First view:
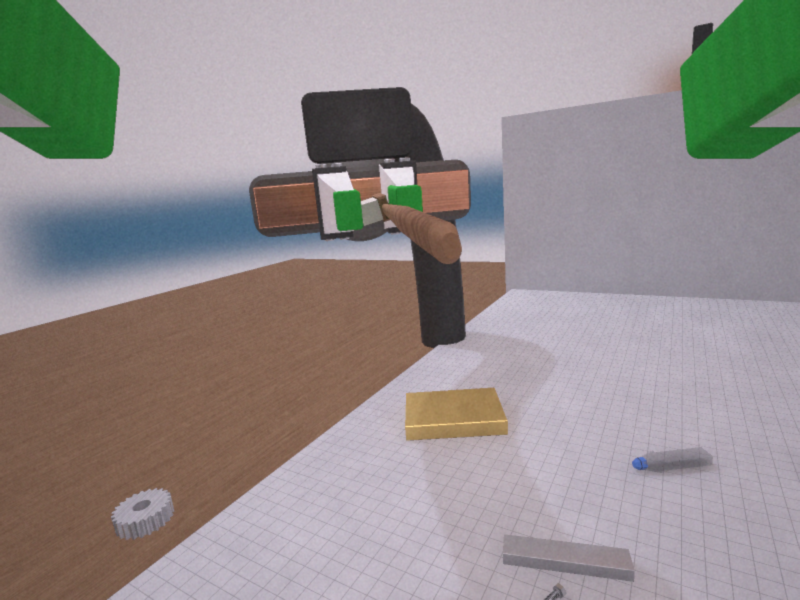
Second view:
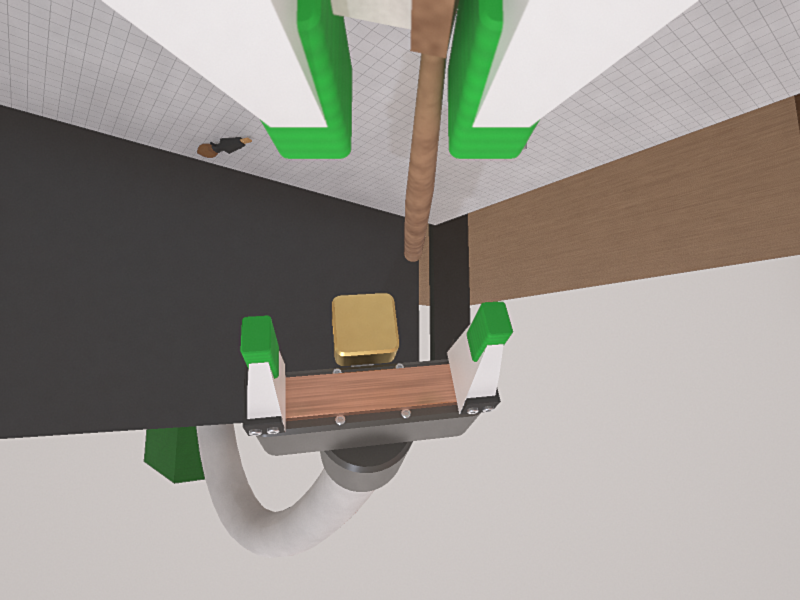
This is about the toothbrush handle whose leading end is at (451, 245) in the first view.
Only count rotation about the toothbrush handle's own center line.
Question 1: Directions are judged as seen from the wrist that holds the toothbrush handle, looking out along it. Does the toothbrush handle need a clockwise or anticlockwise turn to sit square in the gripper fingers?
anticlockwise

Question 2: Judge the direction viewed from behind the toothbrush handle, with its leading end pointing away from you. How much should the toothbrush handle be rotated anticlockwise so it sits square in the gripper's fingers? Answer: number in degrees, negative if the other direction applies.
+13

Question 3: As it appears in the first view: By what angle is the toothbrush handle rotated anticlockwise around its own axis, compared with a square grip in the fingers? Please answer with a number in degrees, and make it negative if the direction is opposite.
+13
